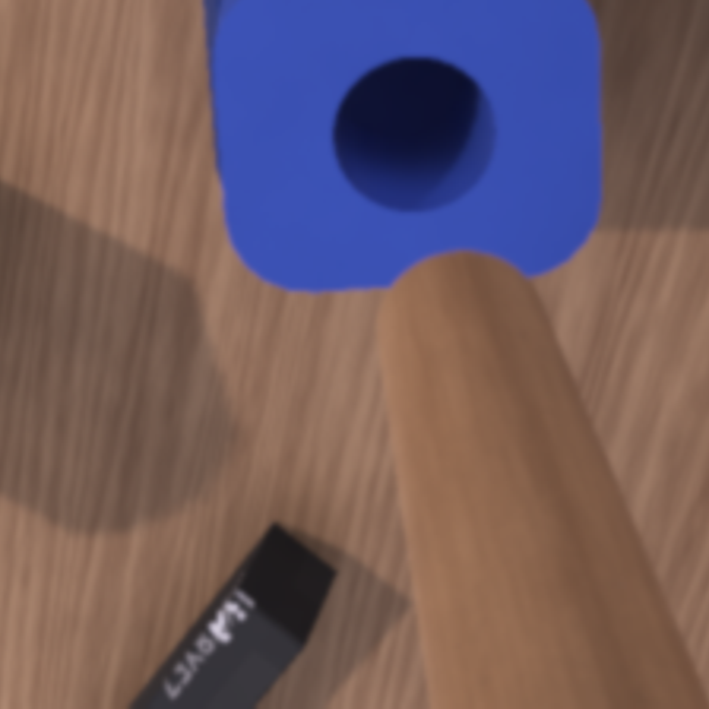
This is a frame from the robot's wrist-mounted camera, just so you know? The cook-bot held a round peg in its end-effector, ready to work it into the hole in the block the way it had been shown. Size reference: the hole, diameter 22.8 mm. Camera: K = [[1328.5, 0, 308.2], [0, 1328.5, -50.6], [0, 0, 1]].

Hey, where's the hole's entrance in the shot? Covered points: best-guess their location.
(414, 135)
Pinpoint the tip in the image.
(461, 330)
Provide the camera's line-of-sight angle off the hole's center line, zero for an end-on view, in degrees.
20
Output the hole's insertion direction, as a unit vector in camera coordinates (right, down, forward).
[-0.02, -0.20, 0.98]
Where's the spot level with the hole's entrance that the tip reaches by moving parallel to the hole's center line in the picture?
(418, 175)
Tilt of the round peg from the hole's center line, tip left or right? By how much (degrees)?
0°
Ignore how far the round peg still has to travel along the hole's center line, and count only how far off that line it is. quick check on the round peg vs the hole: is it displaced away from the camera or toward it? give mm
away from the camera, 5.9 mm
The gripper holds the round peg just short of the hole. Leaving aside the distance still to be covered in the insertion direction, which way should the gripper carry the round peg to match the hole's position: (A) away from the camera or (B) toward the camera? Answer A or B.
B
